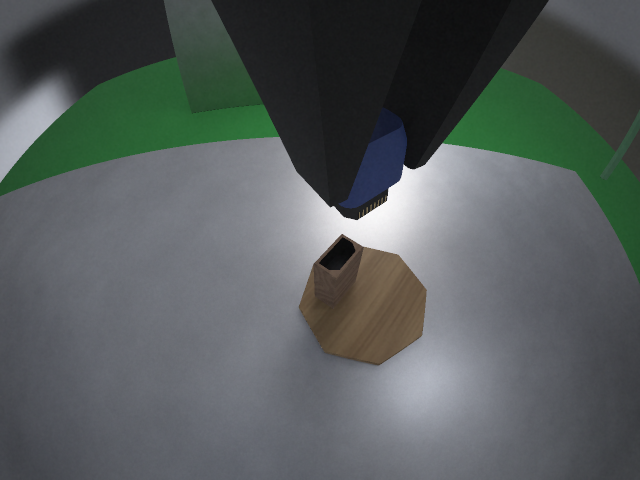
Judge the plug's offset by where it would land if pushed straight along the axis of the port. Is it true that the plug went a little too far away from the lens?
No
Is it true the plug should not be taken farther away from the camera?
No
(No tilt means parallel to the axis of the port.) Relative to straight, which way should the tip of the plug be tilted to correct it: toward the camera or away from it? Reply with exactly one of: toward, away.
toward
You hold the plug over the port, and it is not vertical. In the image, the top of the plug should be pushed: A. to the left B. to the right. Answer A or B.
B
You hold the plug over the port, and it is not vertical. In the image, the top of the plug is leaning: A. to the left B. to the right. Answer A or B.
A
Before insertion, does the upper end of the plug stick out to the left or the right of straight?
left
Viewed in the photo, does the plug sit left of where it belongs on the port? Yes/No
No
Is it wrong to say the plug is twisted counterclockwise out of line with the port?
Yes
